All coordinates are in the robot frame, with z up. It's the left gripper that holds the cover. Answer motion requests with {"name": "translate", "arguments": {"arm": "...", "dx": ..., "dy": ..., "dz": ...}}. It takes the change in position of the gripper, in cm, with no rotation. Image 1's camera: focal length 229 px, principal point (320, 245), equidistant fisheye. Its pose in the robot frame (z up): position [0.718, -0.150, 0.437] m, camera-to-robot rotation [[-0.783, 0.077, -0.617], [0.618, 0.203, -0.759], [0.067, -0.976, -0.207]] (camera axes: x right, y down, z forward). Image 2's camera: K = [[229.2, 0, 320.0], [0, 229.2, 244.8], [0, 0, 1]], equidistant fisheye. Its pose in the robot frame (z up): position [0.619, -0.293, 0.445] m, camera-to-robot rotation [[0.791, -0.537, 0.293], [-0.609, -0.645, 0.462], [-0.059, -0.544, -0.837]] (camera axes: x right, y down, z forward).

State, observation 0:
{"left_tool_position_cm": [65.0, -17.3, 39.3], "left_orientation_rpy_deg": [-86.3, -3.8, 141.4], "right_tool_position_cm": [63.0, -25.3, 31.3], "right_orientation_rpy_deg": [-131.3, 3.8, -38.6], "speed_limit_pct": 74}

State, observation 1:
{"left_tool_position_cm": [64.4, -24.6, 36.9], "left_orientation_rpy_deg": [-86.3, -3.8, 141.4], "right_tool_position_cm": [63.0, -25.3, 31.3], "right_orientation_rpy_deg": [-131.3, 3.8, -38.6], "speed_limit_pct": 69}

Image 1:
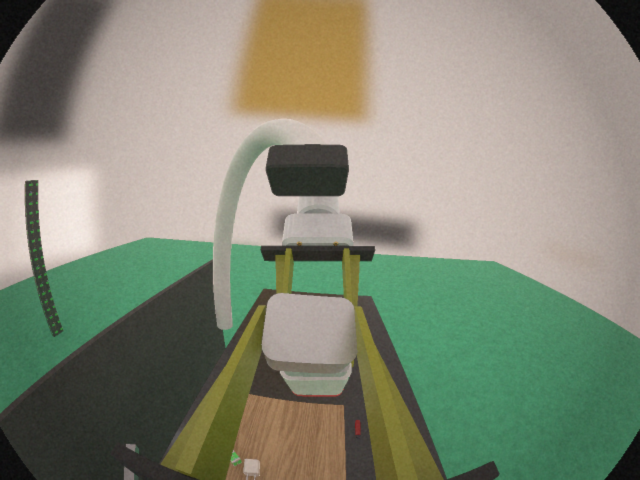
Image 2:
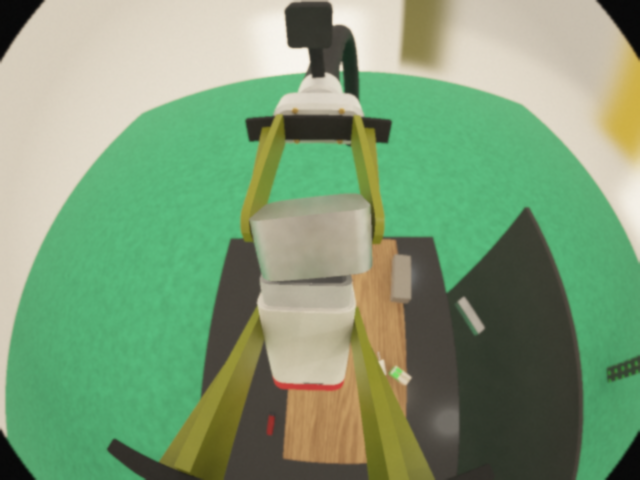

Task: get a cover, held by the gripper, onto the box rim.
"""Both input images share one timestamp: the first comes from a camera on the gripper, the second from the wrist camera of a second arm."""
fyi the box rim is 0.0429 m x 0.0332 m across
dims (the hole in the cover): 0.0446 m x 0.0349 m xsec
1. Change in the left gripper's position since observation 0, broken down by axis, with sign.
[-0.6, -7.3, -2.4]
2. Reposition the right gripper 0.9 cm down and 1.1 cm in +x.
{"name": "translate", "arguments": {"arm": "right", "dx": 1.1, "dy": 0.0, "dz": -0.9}}
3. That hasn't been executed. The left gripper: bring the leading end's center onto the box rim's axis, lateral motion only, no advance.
{"name": "translate", "arguments": {"arm": "left", "dx": -0.3, "dy": 0.4, "dz": 0.0}}
